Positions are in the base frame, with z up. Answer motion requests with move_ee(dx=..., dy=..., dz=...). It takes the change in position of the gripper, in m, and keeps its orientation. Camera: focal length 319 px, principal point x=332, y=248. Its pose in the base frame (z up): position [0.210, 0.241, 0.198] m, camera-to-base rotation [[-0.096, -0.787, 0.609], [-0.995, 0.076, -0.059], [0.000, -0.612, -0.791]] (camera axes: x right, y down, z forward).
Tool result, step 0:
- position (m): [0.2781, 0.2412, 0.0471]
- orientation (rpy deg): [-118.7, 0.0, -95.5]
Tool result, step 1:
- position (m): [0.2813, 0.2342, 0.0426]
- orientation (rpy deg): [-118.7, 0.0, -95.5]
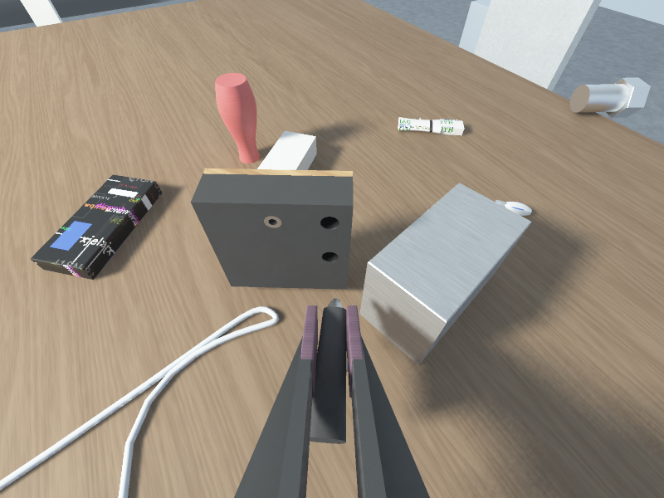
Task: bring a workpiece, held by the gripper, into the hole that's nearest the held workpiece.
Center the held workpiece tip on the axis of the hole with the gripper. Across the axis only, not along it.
move_ee(dx=0.0005, dy=0.0039, dz=0.0032)
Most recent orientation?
[-118.7, 0.0, -95.5]
